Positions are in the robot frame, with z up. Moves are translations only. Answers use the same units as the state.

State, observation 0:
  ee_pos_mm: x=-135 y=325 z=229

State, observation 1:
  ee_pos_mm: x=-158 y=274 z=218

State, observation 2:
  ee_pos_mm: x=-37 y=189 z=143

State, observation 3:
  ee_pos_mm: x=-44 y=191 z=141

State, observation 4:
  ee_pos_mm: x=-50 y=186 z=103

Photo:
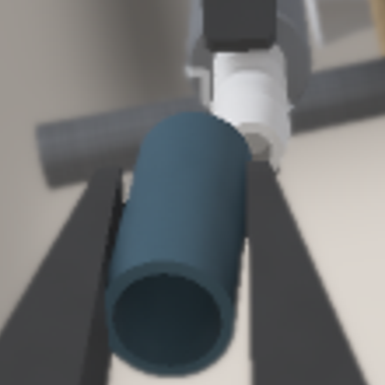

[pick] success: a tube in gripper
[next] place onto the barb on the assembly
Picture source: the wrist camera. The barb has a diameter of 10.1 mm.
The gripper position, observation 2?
x=-37 y=189 z=143

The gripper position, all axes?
x=-50 y=186 z=103
